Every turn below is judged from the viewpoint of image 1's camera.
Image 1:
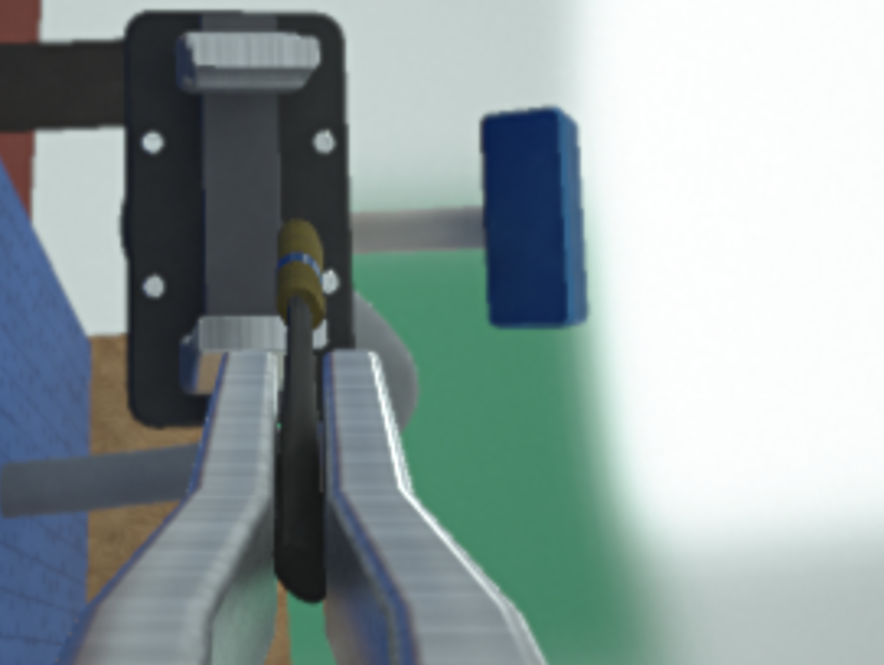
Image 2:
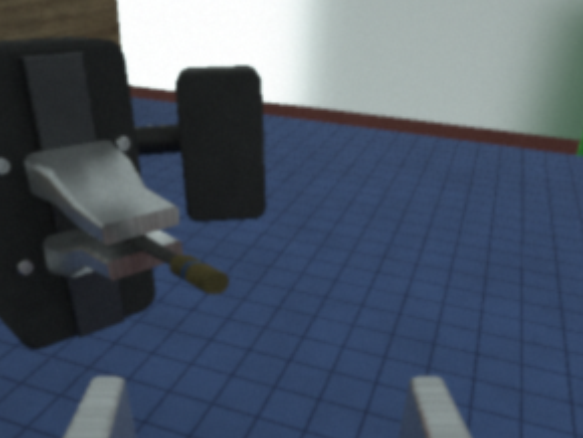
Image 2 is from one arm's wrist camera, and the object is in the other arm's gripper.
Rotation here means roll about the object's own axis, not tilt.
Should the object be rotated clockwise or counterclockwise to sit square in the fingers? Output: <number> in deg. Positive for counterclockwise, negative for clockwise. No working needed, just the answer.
-19
